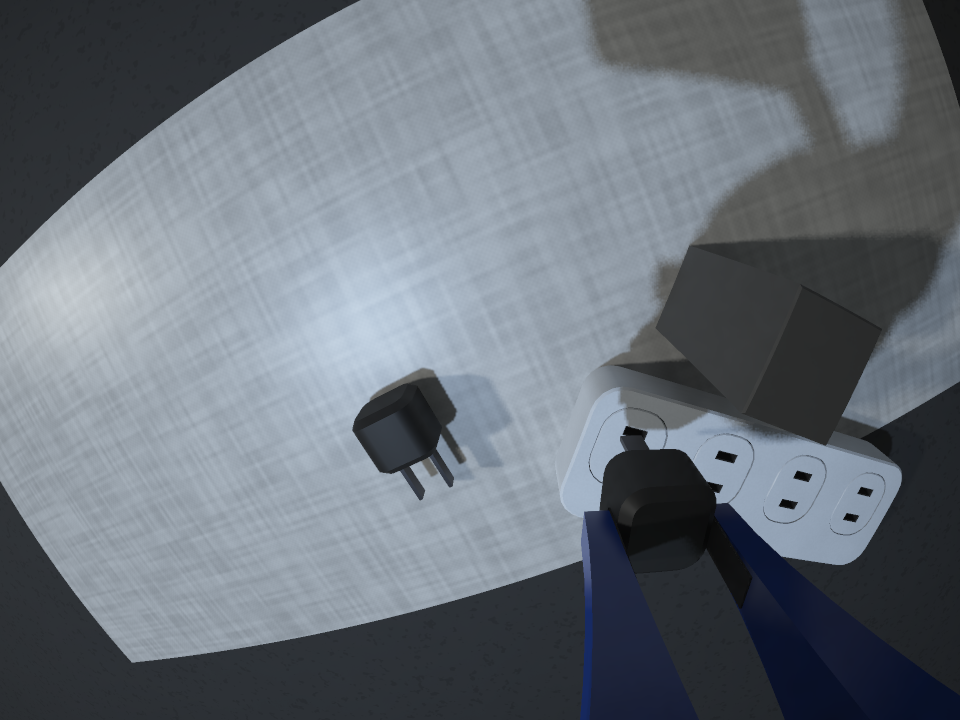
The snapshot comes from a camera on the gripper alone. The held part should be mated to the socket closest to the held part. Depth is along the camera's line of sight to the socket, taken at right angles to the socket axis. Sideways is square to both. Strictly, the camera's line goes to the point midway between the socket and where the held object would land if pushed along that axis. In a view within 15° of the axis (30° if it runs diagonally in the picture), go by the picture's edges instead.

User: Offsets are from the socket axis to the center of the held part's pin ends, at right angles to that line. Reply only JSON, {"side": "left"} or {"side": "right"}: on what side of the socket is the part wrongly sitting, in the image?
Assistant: {"side": "left"}

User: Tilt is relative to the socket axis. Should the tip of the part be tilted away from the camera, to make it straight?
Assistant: Yes

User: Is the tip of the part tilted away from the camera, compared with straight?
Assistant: No

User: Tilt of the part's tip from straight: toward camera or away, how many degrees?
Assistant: Toward, 2°

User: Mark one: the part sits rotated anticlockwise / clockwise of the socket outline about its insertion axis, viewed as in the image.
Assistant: anticlockwise

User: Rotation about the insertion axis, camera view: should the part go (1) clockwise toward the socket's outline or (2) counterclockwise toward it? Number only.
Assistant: 1

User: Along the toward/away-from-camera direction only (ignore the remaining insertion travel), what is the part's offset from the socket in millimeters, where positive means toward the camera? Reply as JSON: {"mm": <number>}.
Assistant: {"mm": 11.7}

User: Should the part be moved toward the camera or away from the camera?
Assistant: away from the camera

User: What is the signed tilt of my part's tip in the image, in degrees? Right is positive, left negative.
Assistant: -2°
